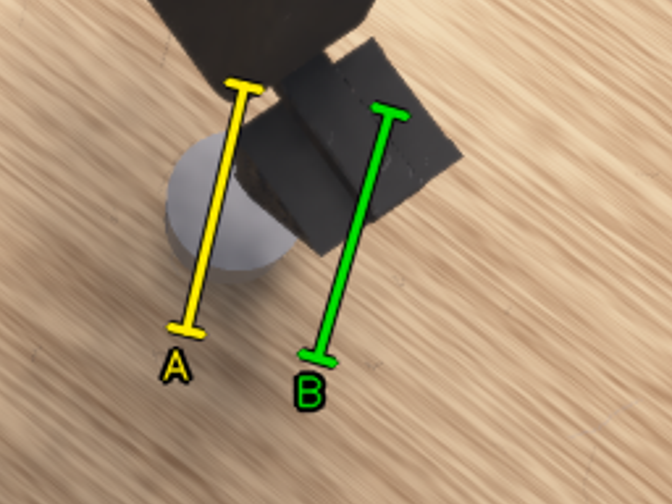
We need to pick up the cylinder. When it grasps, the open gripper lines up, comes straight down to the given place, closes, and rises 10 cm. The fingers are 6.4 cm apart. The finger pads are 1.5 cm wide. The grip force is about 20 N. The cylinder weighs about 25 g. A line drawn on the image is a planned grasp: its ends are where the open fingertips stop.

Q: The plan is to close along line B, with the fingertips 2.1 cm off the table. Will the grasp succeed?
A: No
